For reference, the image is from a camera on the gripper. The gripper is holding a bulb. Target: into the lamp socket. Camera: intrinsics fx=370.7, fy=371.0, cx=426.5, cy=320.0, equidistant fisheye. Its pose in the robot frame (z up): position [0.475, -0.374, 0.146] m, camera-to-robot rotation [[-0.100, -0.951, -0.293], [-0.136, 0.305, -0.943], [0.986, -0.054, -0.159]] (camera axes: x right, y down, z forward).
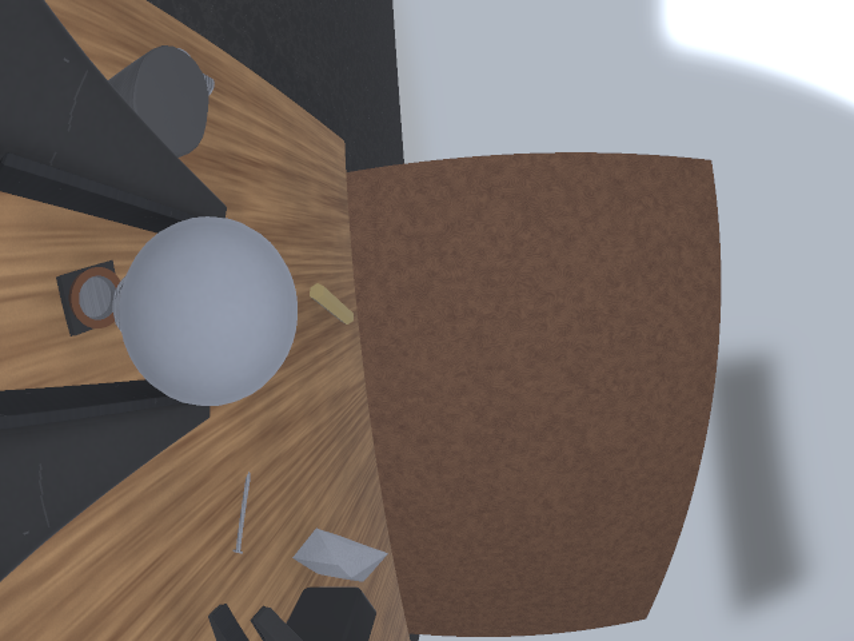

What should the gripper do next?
It's lined up and straight, so push it straight in.
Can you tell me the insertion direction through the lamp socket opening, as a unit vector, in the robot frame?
[0.00, -0.39, -0.92]
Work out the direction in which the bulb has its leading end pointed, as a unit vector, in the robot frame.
[-0.01, -0.37, -0.93]
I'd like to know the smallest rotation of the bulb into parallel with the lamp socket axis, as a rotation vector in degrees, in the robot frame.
[-1, 0, 0]
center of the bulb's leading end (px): [145, 305]
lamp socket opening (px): [98, 297]
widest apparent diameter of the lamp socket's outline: 44 px
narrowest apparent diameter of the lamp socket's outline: 38 px
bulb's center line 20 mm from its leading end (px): [182, 308]
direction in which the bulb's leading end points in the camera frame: [-0.86, -0.06, 0.50]
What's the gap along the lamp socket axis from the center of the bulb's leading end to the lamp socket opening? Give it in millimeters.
Can't tell exactly when looking along the axis: about 64 to 79 mm. A side view would help.
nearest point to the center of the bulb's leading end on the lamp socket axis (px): [145, 305]
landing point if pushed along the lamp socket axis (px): [97, 297]
